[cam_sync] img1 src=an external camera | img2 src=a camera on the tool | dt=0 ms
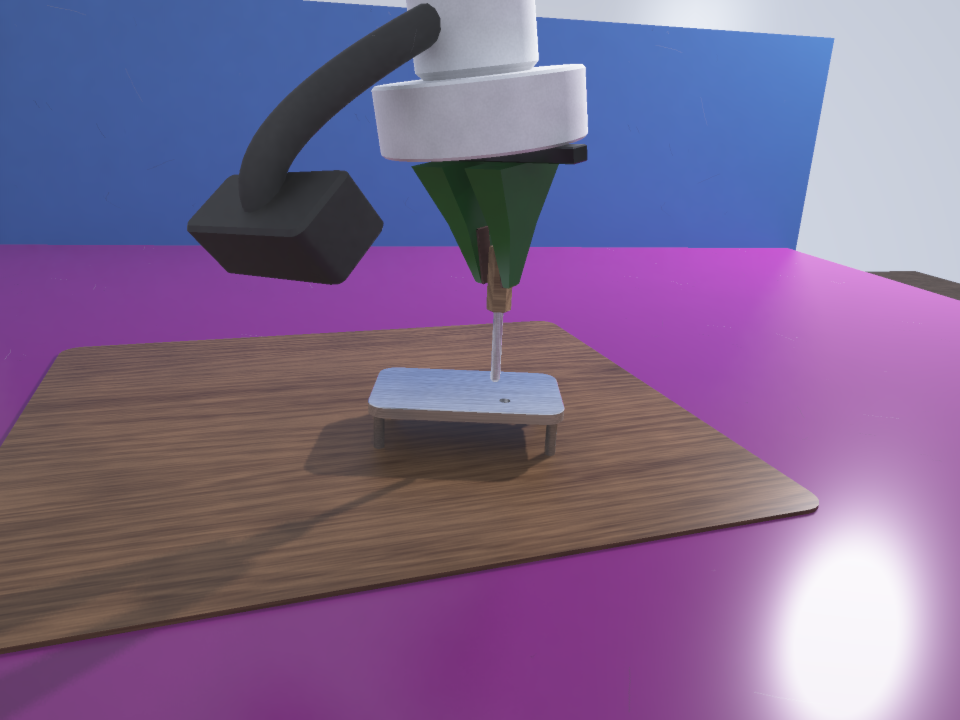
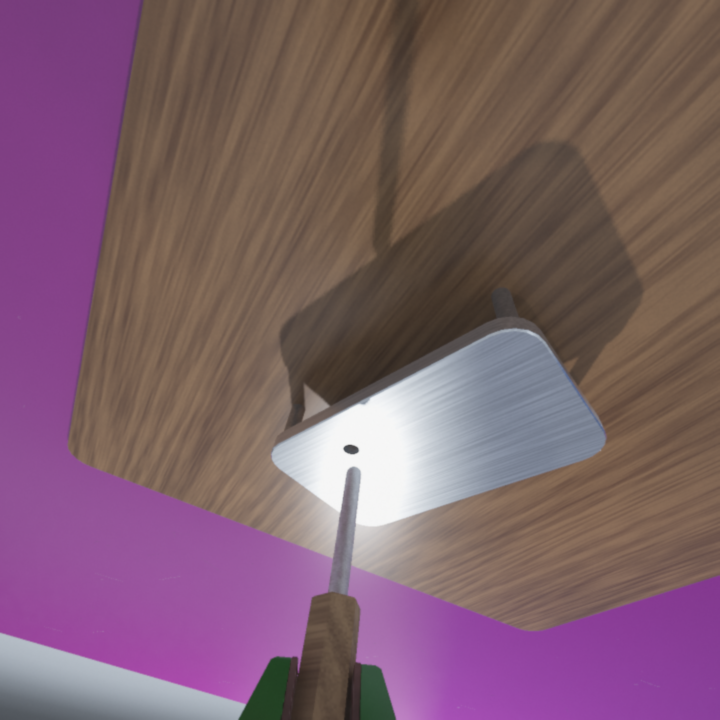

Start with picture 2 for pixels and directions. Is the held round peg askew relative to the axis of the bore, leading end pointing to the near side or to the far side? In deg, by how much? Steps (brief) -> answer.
If it were straight, the held round peg would be seen about 55° from end-on
It's seen about 55° from end-on
Its back end leans 55 - 55 = 0°
=> 0°
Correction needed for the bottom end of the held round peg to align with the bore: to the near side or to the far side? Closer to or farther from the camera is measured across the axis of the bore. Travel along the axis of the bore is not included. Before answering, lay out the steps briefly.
Picture 2: leading end at (354, 467), bore at (351, 449)
Picture 1: leading end at (495, 381), bore at (504, 400)
Let g be the gap along the axis, d the offset away from picture 2's camera, and s the offset to the right in picture 2
s ≈ 1.8 mm
In picture 2 it looks 4.6 mm out along the axis: 0.79 g + 0.61 d - 0.01 s = 4.6
In picture 1 it looks -4.9 mm across the axis (right is positive): 0.68 d - 0.73 s = -4.9
Solving: g = 9.9 mm, d = -5.3 mm
=> Far side
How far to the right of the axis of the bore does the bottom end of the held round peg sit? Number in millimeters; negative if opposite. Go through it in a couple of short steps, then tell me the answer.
Leading end at (354, 467), bore at (351, 449)
Gap along the axis ≈ 10.0 mm
Pushed straight in, it lands at (358, 439)
Its miss has a component of 6.0 px right
Scale that way ≈ 3.36 px/mm
Offset = 6.0 / 3.36 = 1.8 mm
=> 1.8
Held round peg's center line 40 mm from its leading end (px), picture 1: (499, 296)
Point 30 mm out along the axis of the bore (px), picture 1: (508, 338)
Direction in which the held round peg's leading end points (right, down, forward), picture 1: [-0.04, 0.95, 0.30]
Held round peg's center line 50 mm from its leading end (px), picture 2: (323, 700)
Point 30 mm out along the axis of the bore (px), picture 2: (335, 547)
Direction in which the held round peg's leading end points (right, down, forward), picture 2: [0.10, -0.64, 0.76]
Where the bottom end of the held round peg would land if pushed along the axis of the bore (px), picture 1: (493, 402)
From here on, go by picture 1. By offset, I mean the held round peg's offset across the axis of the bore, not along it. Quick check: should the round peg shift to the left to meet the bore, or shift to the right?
It should shift to the right.
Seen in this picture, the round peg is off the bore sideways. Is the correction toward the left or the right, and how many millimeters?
Toward the right, 4.9 mm
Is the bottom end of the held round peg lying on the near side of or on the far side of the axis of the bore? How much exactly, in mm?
Near side, 2.6 mm
